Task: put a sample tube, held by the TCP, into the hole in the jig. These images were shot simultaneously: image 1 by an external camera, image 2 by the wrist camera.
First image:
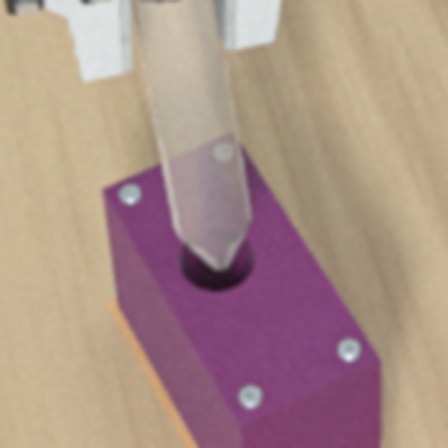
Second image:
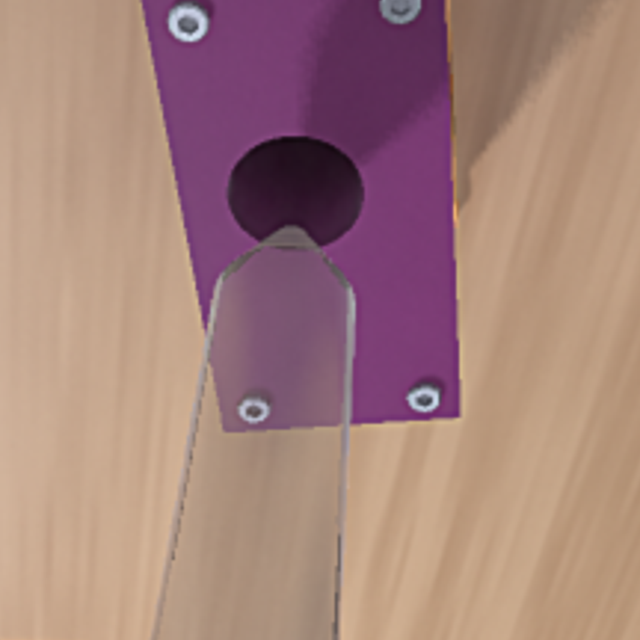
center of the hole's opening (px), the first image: (216, 259)
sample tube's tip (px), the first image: (220, 261)
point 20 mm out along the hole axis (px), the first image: (213, 211)
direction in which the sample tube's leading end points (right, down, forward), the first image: [0.13, 0.75, 0.65]
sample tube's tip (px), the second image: (291, 240)
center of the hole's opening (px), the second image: (295, 195)
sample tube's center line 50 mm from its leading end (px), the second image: (264, 479)
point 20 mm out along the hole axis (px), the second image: (292, 286)
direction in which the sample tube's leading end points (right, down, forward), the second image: [0.05, -0.63, 0.78]
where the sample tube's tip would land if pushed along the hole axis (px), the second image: (292, 219)
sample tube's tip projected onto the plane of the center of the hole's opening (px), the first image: (221, 273)
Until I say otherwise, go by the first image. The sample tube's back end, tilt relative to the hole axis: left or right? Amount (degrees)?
left, 4°
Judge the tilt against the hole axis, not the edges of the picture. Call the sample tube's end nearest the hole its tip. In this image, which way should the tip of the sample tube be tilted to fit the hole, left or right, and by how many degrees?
Left, 4 degrees
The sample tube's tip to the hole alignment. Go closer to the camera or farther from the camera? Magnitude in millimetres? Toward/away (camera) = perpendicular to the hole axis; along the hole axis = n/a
farther, 3.9 mm
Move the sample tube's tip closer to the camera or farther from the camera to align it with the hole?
farther
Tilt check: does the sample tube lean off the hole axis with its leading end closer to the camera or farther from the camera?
closer
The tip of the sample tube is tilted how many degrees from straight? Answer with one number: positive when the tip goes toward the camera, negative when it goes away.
+4°
